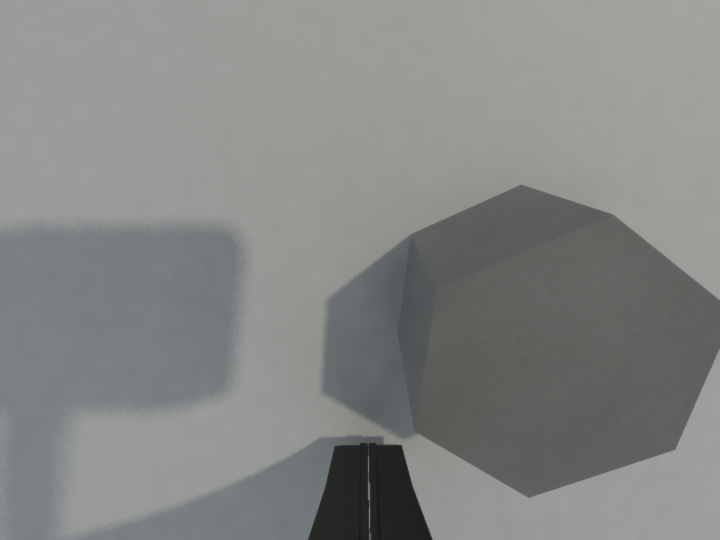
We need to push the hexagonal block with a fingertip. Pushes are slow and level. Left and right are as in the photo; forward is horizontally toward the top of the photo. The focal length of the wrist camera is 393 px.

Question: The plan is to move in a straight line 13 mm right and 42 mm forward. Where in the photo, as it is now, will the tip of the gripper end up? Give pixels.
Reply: [430, 306]

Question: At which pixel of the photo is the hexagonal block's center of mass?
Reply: [524, 327]

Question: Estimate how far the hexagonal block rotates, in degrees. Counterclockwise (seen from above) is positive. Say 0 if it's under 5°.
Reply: -21
